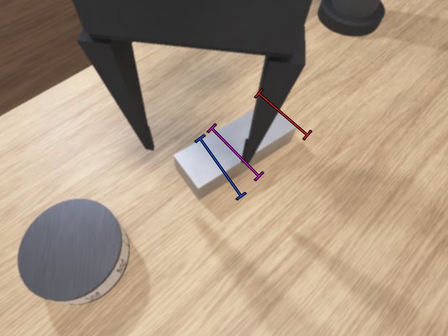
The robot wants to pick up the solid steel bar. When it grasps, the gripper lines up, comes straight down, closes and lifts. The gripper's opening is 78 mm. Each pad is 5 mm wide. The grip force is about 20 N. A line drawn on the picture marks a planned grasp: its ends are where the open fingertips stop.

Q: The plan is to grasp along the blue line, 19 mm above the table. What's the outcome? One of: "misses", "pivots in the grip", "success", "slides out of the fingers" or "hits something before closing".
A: pivots in the grip
